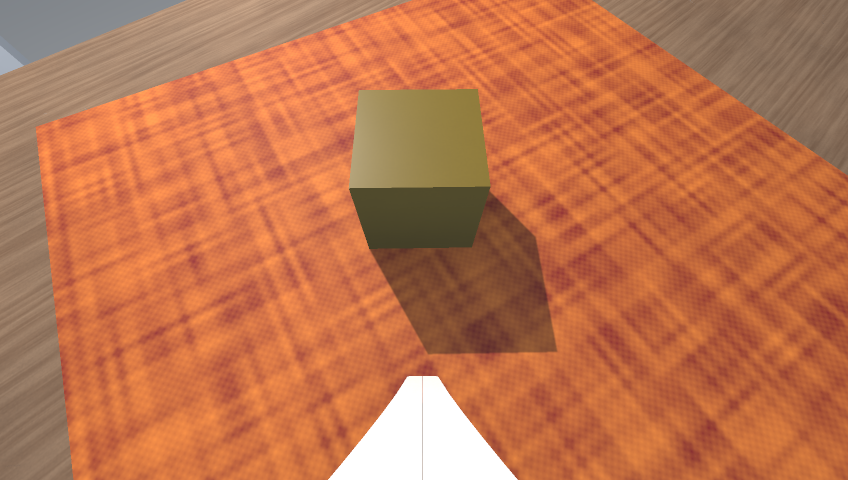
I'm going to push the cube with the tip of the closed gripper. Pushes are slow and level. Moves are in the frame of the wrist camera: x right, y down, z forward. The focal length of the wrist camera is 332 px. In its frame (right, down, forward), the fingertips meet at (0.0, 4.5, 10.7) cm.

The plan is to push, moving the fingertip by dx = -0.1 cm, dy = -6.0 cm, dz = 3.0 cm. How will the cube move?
It slides along with almost no turn.

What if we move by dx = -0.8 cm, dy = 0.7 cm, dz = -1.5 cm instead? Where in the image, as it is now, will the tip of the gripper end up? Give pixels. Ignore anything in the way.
(393, 429)

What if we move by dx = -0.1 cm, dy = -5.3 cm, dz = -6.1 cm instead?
(414, 183)

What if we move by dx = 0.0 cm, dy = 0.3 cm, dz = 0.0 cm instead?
(422, 388)
